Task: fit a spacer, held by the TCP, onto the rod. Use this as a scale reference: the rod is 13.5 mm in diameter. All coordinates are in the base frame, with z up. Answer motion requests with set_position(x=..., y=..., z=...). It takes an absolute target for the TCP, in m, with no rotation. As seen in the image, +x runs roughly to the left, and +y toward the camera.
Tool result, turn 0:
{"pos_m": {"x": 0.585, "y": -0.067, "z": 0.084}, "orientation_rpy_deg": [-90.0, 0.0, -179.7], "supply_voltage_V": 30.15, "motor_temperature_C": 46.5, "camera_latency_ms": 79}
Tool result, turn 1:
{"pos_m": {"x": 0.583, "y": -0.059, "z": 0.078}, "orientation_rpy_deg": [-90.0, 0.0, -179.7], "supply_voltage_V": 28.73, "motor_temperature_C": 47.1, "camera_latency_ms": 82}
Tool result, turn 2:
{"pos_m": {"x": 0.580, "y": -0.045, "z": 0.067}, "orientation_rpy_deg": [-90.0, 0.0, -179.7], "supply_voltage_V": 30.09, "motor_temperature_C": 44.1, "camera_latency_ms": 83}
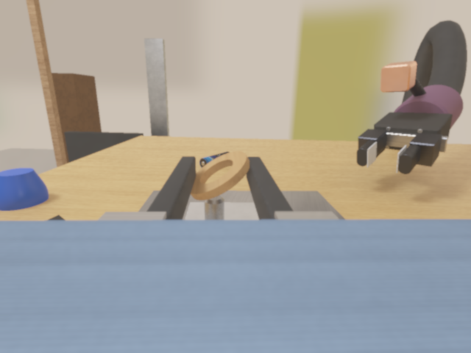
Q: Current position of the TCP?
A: {"x": 0.580, "y": -0.045, "z": 0.067}
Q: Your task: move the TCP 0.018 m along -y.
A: set_position(x=0.580, y=-0.063, z=0.067)
